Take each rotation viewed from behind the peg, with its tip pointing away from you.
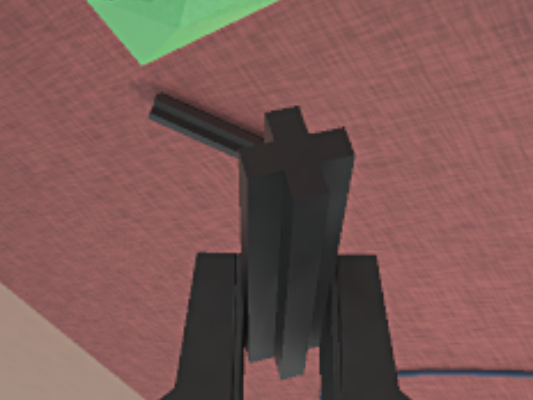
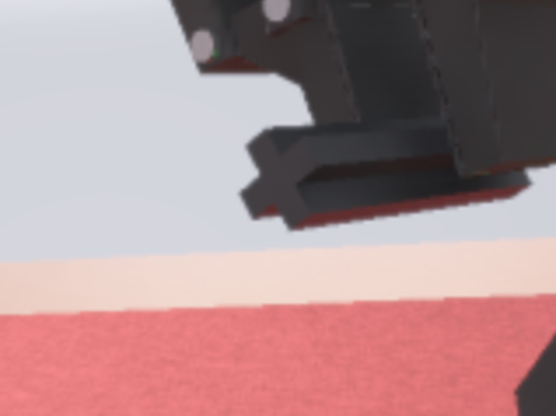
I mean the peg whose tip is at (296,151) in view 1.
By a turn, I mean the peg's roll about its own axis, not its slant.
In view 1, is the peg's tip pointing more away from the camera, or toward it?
Toward
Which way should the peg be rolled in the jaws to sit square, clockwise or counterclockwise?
Counterclockwise
